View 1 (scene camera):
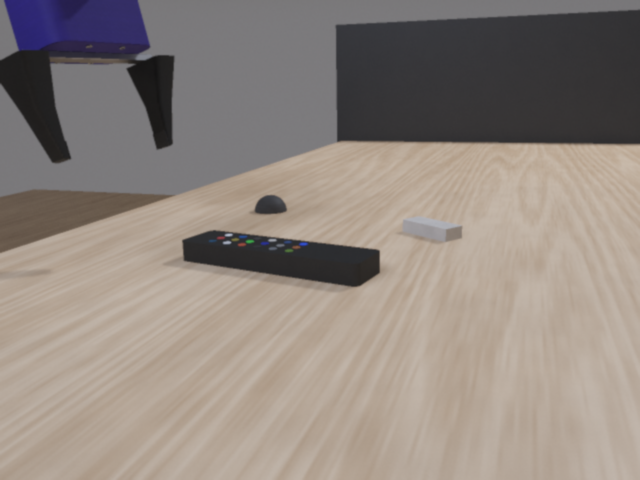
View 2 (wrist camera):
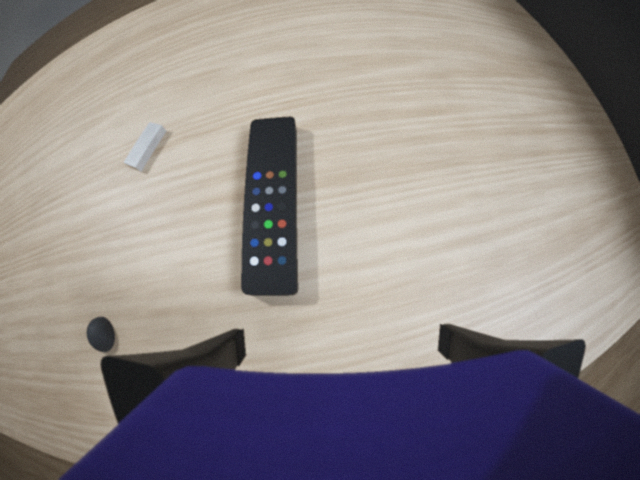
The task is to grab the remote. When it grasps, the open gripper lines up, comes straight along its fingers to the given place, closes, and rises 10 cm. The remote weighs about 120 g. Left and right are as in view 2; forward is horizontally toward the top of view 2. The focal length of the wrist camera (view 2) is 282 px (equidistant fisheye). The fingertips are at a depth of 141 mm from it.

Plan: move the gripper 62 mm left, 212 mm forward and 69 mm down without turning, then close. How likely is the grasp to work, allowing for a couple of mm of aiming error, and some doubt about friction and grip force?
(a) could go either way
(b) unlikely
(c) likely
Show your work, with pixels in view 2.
Open fingertips: [223, 111] and [325, 105]
Their height above the table: 30 mm
Way in: clear.
Between the pads: nothing. They close 9 mm short of it.
Answer: b
